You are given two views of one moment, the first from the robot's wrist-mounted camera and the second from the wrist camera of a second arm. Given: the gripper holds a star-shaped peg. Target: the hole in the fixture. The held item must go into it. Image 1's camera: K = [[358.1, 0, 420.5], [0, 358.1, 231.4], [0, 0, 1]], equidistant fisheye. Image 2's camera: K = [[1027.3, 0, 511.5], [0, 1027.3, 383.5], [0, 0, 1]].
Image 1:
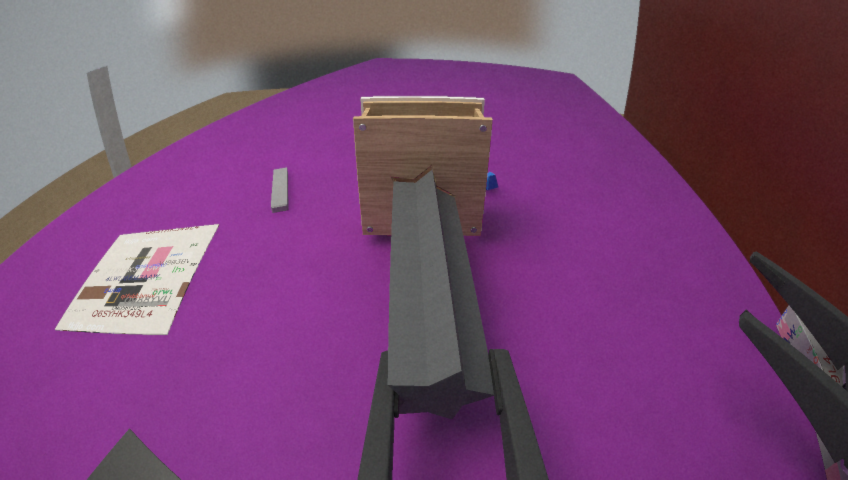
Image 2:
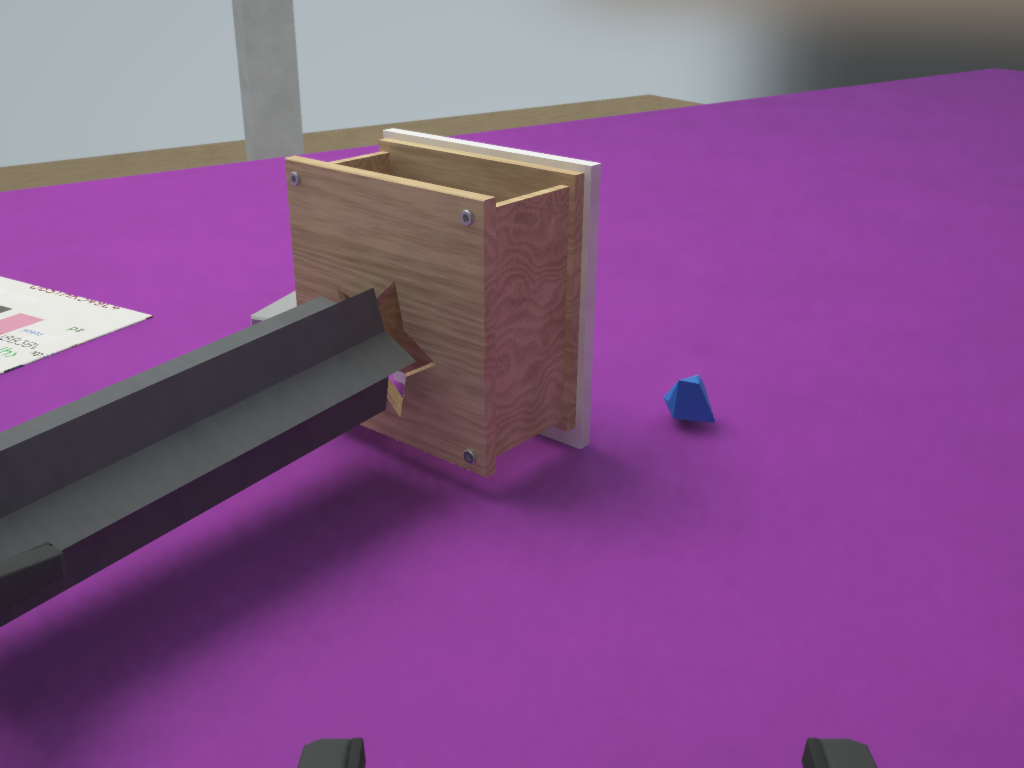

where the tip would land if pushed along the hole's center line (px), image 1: [421, 192]
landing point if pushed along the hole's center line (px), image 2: [382, 338]
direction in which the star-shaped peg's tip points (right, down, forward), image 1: [-0.04, -0.60, 0.80]
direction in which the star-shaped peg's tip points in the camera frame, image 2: [0.60, -0.37, 0.71]

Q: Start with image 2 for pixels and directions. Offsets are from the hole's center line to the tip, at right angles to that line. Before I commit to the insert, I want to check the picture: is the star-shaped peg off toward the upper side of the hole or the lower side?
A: It's off toward the upper side in the picture.

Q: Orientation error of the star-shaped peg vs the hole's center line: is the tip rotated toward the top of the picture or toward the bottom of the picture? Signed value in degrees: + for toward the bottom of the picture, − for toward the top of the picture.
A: -4

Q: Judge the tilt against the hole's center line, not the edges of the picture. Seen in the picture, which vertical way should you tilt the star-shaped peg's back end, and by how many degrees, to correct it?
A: Up, 4°
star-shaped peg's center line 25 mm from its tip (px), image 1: [423, 221]
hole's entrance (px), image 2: [381, 345]
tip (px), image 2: [364, 345]

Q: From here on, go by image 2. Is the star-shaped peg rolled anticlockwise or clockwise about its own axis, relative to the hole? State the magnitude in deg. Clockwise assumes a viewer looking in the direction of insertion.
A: 0°
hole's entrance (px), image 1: [420, 195]
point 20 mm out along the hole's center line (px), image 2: [330, 364]

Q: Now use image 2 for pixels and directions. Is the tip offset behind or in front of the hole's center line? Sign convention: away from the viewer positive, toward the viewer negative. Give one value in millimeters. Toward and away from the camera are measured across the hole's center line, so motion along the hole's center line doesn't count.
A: -2

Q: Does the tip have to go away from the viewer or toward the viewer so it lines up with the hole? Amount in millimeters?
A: 2 mm away
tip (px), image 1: [421, 198]
